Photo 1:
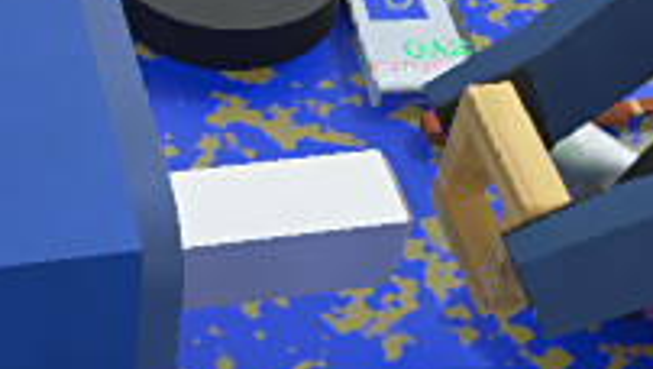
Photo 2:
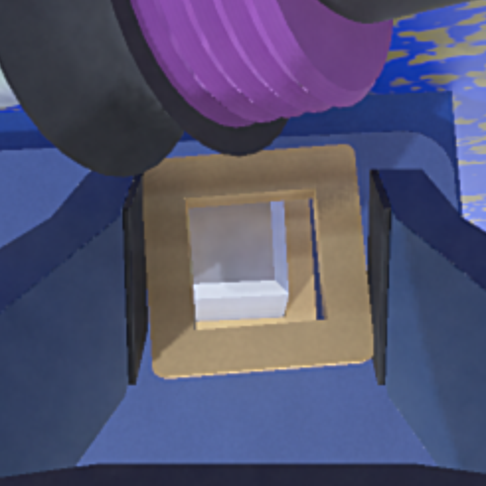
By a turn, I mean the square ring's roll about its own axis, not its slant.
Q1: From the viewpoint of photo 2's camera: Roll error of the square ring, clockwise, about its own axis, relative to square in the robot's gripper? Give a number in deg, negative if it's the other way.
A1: -5
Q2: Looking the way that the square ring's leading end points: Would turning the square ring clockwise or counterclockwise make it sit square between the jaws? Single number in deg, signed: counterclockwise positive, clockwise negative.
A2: -5
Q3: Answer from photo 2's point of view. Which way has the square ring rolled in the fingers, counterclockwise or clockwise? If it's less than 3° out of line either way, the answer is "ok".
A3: counterclockwise
